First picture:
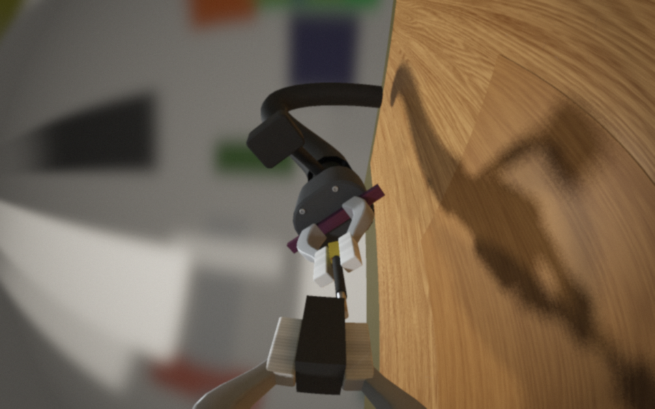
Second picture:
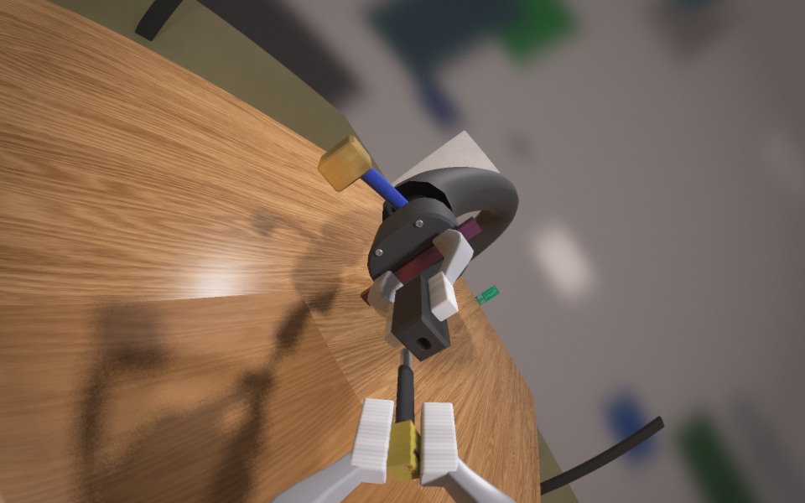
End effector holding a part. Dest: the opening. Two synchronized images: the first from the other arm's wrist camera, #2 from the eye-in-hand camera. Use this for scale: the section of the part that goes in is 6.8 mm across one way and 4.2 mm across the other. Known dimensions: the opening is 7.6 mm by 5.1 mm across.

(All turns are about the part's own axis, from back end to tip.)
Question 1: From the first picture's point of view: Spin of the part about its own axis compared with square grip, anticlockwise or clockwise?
clockwise
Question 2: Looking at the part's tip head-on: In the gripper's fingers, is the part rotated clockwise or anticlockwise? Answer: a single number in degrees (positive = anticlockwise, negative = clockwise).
-23
